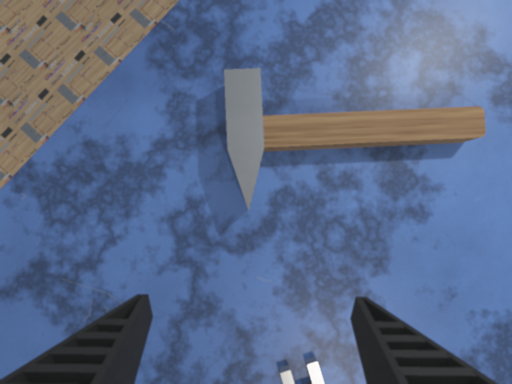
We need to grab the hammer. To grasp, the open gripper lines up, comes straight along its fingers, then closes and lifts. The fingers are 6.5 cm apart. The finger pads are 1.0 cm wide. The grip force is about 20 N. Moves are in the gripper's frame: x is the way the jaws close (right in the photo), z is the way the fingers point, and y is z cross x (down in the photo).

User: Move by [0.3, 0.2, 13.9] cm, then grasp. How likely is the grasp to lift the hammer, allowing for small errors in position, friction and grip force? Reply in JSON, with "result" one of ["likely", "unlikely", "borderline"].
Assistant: {"result": "likely"}

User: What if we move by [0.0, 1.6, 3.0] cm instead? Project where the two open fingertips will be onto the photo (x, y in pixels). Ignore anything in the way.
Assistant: [177, 276] and [327, 278]

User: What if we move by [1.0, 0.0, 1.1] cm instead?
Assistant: [188, 281] and [371, 283]

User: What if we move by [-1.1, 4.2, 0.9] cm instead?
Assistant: [146, 359] and [303, 361]

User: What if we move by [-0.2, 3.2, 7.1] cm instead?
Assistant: [192, 246] and [305, 247]

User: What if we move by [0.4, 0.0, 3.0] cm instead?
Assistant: [182, 248] and [341, 250]

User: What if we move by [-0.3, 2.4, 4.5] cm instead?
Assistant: [180, 265] and [313, 267]

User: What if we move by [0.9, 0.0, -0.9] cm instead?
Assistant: [170, 330] and [391, 333]
